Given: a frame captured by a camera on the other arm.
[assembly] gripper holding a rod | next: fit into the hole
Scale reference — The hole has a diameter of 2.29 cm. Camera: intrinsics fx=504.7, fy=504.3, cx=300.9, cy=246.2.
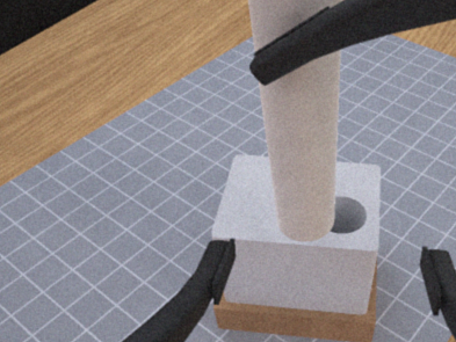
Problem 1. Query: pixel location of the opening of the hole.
(341, 214)

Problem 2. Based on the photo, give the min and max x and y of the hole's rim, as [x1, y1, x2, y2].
[315, 196, 366, 233]

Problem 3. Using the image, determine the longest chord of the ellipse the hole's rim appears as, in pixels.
51

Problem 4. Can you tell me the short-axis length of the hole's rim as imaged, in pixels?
37

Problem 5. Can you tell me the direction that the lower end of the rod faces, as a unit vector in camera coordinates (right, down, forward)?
[0.03, 0.53, 0.85]

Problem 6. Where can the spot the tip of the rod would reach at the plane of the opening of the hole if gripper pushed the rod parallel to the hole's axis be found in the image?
(305, 246)

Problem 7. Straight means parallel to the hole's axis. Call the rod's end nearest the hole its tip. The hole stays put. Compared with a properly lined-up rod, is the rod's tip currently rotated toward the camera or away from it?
The tip is rotated 7.6° away from the camera.

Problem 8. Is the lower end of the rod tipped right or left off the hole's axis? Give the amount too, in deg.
1.4 deg right

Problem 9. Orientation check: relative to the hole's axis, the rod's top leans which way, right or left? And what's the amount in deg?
1.4 deg left

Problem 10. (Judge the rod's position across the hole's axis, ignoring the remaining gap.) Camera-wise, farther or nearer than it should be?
Nearer

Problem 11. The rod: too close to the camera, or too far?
Too close
